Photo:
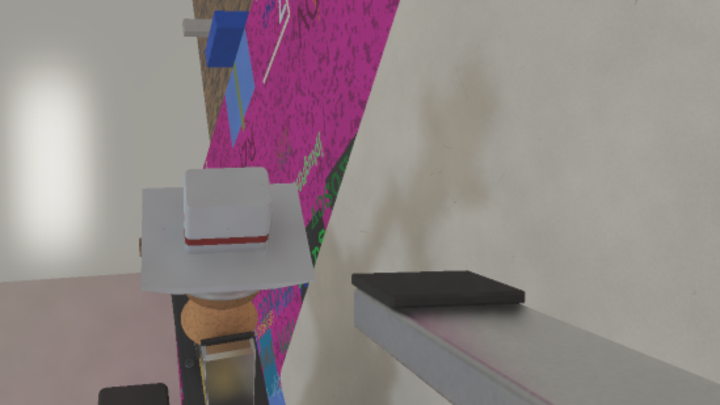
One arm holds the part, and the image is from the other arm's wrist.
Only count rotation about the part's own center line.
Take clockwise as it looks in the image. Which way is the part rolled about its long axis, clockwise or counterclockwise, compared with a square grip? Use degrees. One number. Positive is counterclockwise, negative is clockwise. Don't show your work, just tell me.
-4.7

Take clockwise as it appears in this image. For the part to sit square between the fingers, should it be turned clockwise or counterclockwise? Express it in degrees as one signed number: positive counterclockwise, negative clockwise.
4.7
